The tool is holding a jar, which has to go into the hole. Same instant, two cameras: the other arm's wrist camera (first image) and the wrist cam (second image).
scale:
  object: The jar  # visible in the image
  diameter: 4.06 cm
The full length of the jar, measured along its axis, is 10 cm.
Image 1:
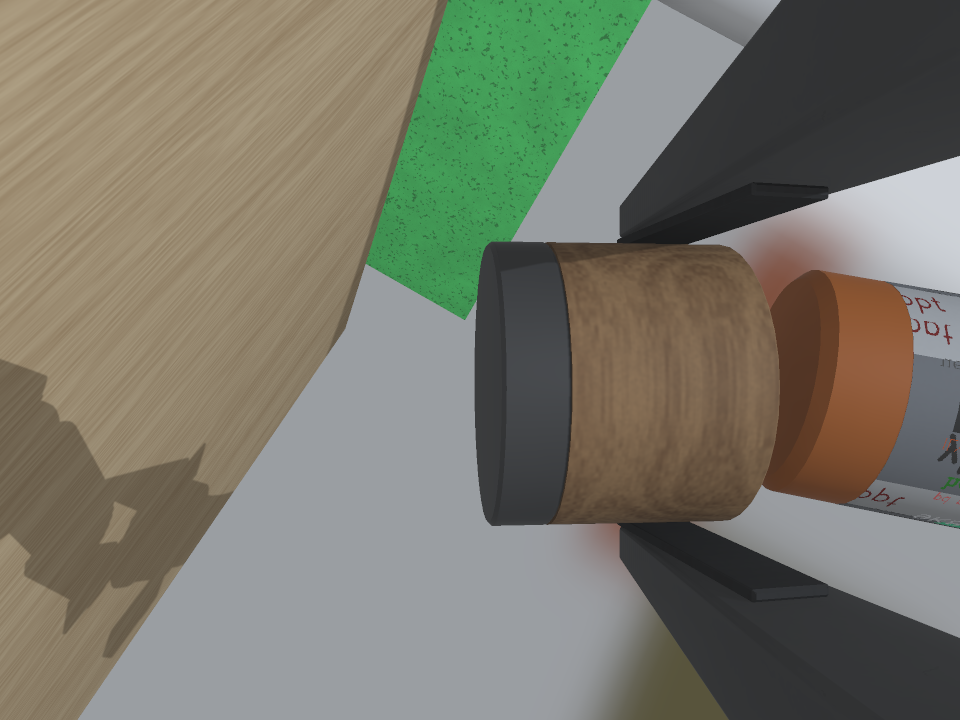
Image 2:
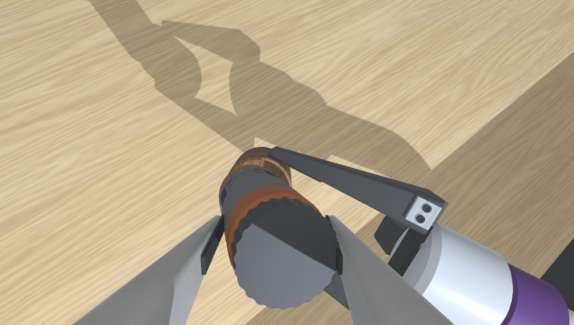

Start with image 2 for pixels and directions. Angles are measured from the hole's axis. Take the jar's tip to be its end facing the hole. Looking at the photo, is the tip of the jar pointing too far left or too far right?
It's pointing too far left.

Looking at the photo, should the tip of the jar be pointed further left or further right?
It should be pointed further right.

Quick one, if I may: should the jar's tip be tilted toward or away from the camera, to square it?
Toward

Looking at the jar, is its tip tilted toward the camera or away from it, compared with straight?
away

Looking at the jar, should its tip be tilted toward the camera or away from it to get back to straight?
toward

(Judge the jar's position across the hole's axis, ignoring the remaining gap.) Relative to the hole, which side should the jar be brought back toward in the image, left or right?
Right
